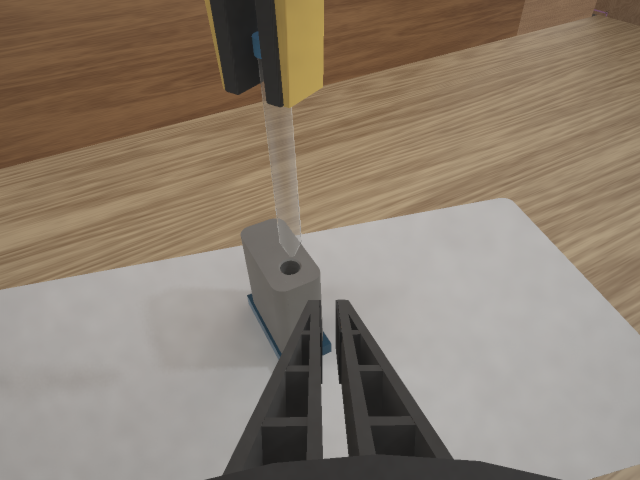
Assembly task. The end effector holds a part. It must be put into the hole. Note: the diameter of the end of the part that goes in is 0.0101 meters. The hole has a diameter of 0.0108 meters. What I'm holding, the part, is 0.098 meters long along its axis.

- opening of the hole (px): (289, 266)
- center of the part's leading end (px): (292, 255)
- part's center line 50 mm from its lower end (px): (282, 162)
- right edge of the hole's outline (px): (299, 265)
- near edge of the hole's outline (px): (290, 273)
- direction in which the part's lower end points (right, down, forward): [0.03, 0.75, 0.66]
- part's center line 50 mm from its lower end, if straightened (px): (282, 162)
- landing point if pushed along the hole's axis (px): (296, 296)
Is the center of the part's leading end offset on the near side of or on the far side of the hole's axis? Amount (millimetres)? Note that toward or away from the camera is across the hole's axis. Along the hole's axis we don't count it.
near side, 21.7 mm
